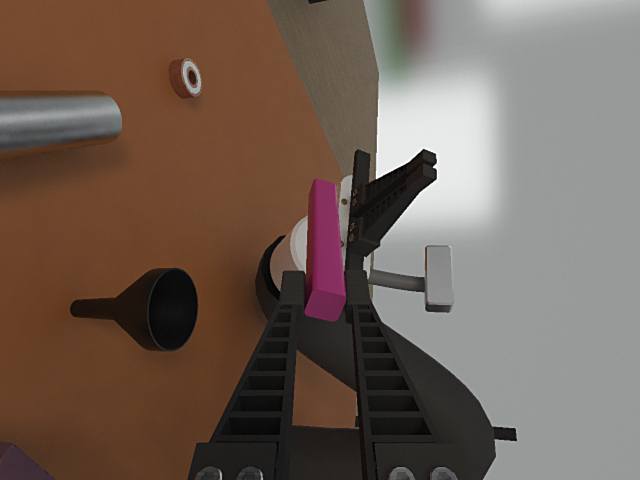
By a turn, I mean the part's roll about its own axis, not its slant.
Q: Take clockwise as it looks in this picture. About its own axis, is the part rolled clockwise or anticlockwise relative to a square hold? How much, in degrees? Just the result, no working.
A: clockwise, 18 degrees
